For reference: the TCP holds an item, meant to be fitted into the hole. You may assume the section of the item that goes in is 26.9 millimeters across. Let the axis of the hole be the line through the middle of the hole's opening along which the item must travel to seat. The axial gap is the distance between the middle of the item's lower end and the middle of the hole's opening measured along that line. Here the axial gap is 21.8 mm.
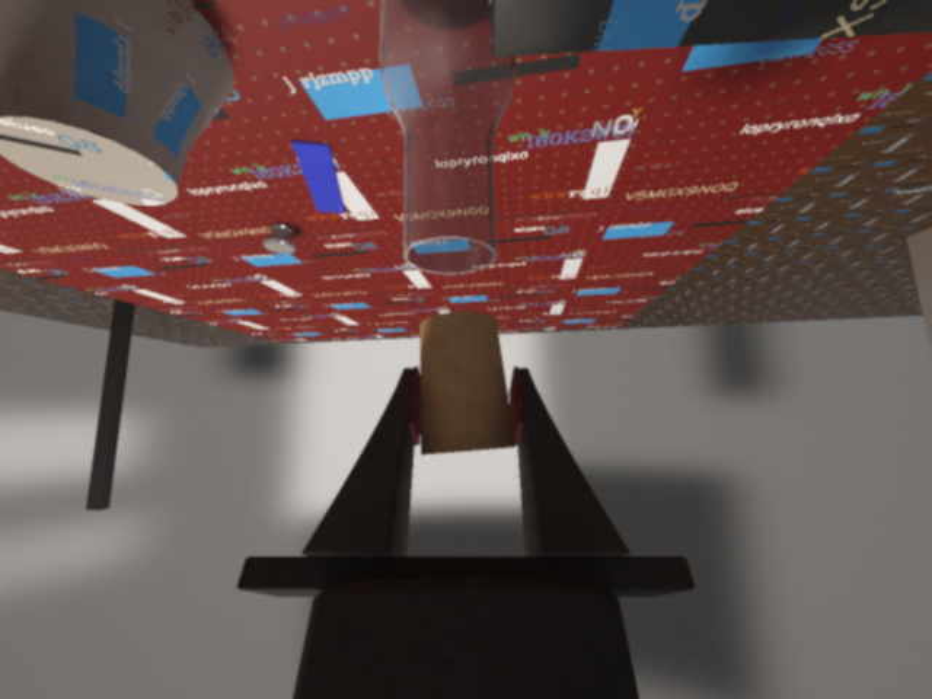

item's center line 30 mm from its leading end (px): (465, 417)
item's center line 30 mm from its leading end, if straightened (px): (459, 418)
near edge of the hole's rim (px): (449, 238)
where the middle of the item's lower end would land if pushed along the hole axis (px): (457, 261)
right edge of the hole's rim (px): (492, 257)
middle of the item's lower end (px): (458, 325)
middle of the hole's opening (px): (450, 257)
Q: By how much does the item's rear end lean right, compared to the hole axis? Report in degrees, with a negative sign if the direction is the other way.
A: 3.5
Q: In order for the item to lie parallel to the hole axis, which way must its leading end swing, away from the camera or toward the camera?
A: toward
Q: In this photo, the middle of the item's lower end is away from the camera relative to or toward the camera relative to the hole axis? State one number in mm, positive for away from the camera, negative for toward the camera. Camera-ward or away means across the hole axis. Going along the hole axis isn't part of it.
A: 4
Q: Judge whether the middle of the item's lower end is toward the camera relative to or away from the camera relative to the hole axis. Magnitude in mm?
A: away, 4 mm
